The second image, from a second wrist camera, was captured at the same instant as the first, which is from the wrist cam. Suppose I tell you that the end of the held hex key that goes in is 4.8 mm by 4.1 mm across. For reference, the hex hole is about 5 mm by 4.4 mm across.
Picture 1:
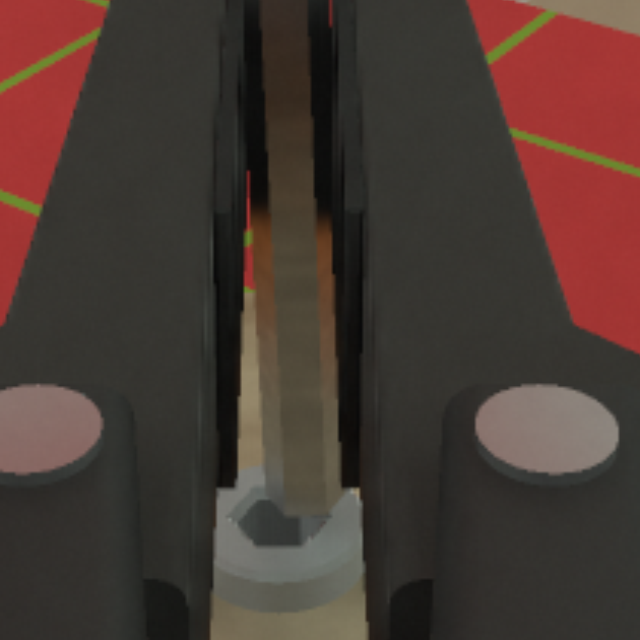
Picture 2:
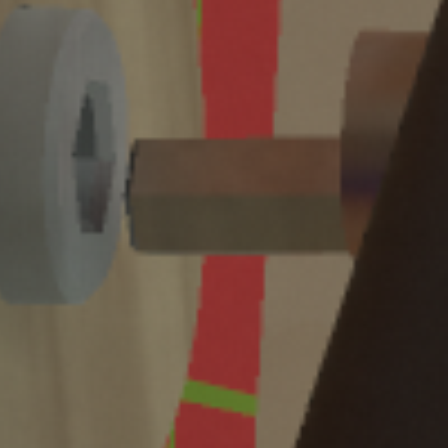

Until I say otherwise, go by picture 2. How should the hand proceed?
Move the held hex key 1 mm up in the image and 1 mm toward the camera. Then guide it straight in.
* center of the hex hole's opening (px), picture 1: (279, 516)
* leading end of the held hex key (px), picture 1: (305, 496)
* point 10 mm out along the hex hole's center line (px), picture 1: (278, 378)
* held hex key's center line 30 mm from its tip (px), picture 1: (286, 41)
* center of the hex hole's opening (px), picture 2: (94, 157)
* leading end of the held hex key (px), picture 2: (138, 196)
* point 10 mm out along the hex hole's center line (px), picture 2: (375, 166)
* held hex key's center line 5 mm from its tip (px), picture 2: (277, 196)
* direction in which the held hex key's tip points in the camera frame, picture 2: [-1.00, 0.00, 0.00]
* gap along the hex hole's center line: 1 mm
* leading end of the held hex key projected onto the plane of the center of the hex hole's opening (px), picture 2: (99, 195)
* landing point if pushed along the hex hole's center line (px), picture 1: (305, 515)
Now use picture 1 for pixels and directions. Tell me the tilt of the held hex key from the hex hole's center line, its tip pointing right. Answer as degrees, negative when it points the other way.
2.2
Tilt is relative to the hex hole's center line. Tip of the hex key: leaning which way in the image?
Right
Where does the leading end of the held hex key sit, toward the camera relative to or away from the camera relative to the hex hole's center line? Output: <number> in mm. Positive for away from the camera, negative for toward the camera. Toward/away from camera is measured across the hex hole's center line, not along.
0
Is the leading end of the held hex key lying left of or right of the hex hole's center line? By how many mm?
right, 2 mm
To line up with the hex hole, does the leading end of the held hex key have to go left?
yes
